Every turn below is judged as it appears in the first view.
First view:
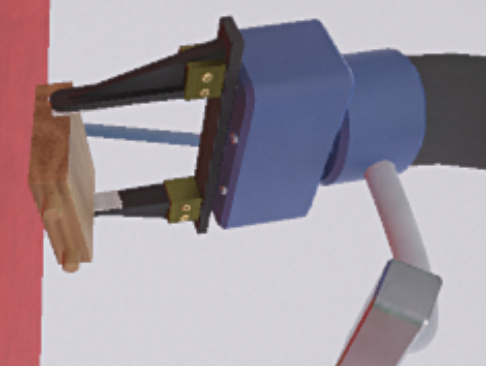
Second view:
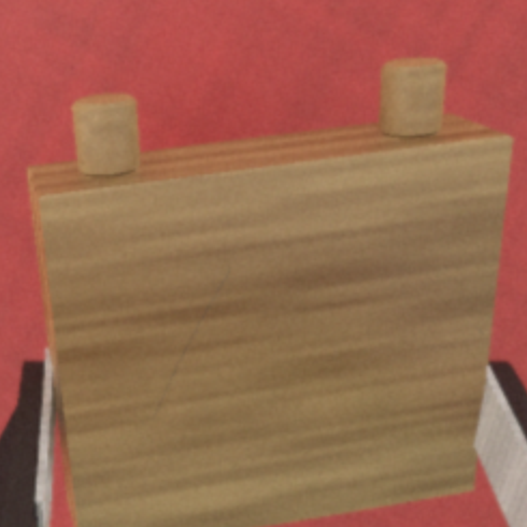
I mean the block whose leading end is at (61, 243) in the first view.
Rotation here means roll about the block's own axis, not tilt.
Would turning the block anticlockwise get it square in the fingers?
No
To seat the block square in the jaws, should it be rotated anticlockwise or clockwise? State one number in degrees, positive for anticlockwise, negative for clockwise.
-9
